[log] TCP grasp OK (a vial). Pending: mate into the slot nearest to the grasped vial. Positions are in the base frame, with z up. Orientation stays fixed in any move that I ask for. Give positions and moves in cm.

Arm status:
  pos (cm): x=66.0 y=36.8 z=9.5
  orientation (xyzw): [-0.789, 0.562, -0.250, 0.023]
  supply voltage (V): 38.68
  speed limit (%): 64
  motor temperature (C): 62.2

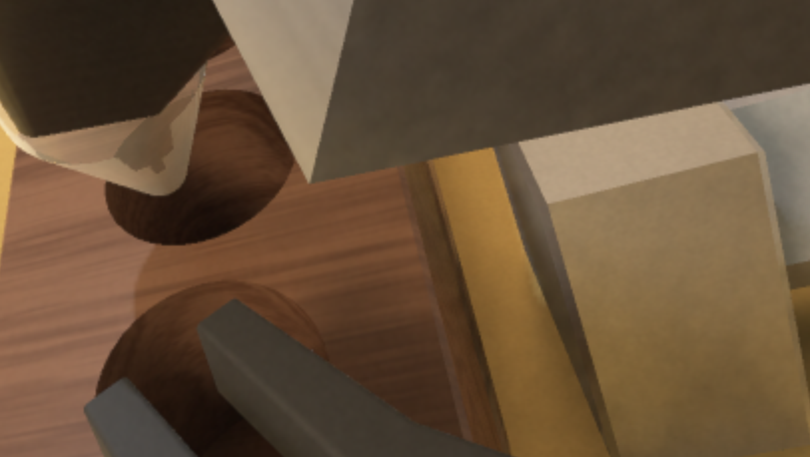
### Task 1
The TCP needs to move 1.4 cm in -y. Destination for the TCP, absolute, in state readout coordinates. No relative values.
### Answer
x=66.0 y=35.4 z=9.5
